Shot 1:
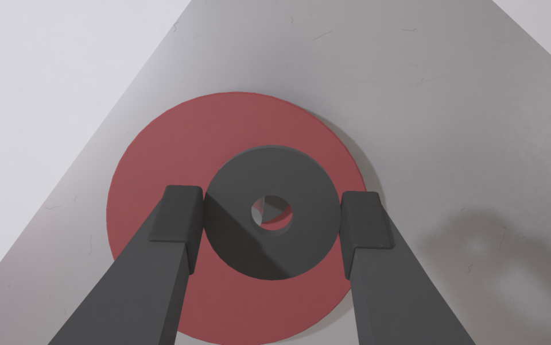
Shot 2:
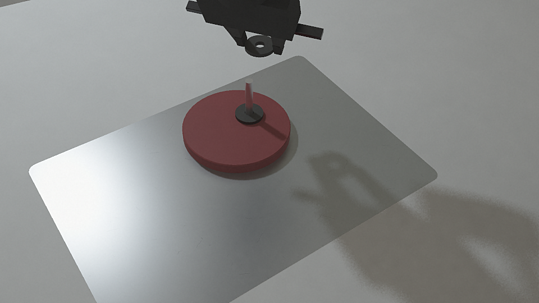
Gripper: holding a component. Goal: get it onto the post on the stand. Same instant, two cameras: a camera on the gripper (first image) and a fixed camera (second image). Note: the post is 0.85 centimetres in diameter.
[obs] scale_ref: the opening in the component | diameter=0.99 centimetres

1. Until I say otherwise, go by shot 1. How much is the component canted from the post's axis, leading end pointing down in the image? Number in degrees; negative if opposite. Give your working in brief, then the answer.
Leading end at [272, 210]
10 mm back along its center line: [270, 224]
If it were straight, that would be at [271, 223]
The difference has a component of 1.3 px down in the image
At about 4.5 px/mm, that's 1.3 / 4.5 = 0.3 mm
Its back end leans asin(0.3 / 10) = 2° that way, so its leading end points up in the image
Answer: -2
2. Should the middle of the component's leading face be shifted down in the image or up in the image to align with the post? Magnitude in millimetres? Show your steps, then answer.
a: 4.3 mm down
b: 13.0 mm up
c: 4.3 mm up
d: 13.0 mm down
Leading end at [272, 210], post at [248, 219]
Gap along the axis ≈ 35.3 mm
Pushed straight on, it lands at [273, 179]
Its miss has a component of 39.2 px up in the image
Scale that way ≈ 3.02 px/mm
Offset = 39.2 / 3.02 = 13.0 mm
Answer: d
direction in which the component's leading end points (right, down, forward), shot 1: [0.03, -0.22, 0.98]
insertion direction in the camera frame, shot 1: [0.01, -0.19, 0.98]
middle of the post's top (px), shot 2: [248, 80]
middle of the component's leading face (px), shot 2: [260, 47]
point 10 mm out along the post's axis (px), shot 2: [248, 73]
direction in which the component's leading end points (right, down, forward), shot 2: [0.01, 0.67, 0.75]
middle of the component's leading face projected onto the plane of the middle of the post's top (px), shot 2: [259, 74]
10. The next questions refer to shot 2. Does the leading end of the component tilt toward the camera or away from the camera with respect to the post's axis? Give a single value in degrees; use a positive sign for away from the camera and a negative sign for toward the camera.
1
